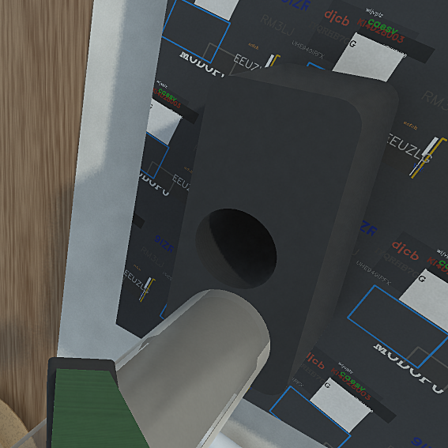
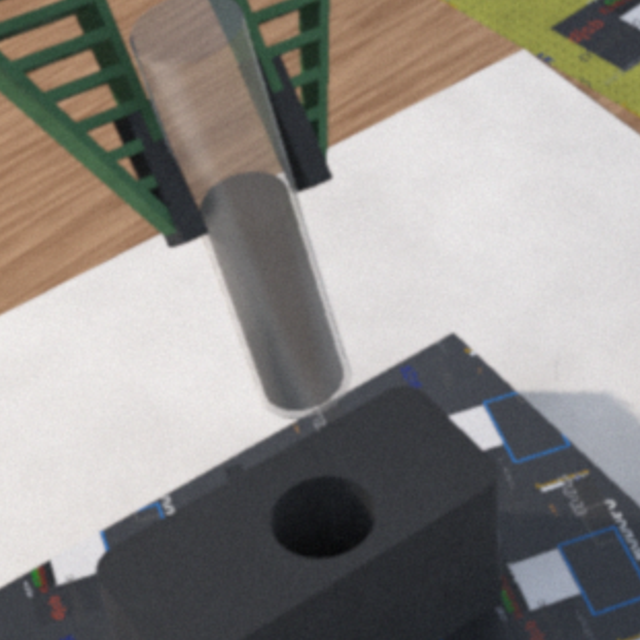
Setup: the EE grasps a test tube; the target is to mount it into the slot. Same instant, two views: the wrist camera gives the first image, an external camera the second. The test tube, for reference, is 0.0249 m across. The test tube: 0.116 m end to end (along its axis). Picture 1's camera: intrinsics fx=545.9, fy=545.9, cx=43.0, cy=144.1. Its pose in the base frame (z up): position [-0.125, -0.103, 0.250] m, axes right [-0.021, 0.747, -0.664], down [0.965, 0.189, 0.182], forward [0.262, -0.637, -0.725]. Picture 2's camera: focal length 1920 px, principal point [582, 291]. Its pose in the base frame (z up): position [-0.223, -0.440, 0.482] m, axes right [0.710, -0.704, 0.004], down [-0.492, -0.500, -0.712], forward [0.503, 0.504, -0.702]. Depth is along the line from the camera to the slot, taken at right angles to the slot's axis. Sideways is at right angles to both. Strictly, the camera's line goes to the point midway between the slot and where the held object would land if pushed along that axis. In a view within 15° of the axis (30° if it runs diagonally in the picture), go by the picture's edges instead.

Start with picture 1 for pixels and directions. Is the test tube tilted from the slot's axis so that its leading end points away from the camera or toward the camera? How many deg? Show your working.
Leading end at [224, 332]
30 mm back along its center line: [181, 379]
If it were straight, that would be at [171, 386]
The difference has a component of 11.4 px toward the camera
At about 3.07 px/mm, that's 11.4 / 3.07 = 3.7 mm
Its rear end leans asin(3.7 / 30) = 7° that way, so its leading end points away from the camera
Final answer: 7 degrees away
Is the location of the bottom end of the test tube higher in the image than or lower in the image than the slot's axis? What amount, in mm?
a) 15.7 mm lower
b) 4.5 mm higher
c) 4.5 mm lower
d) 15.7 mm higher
a
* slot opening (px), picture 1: [234, 248]
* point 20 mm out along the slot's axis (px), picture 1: [207, 269]
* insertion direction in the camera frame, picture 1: [0.66, -0.18, 0.73]
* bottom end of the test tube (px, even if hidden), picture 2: [305, 384]
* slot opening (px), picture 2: [323, 516]
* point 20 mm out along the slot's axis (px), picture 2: [316, 467]
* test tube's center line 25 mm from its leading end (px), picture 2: [283, 318]
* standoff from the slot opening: 34.8 mm
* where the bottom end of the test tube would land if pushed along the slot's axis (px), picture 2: [317, 472]
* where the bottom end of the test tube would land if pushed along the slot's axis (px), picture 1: [270, 285]
